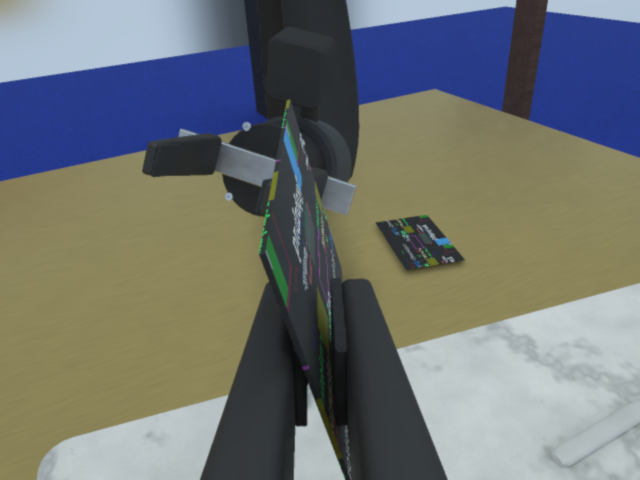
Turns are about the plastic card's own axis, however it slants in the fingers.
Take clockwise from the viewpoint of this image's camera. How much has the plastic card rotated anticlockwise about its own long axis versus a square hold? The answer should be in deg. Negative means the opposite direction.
+14.7

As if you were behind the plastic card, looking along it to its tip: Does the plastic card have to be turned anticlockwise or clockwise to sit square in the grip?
Clockwise

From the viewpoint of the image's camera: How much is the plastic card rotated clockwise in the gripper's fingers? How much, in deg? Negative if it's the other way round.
-14.7
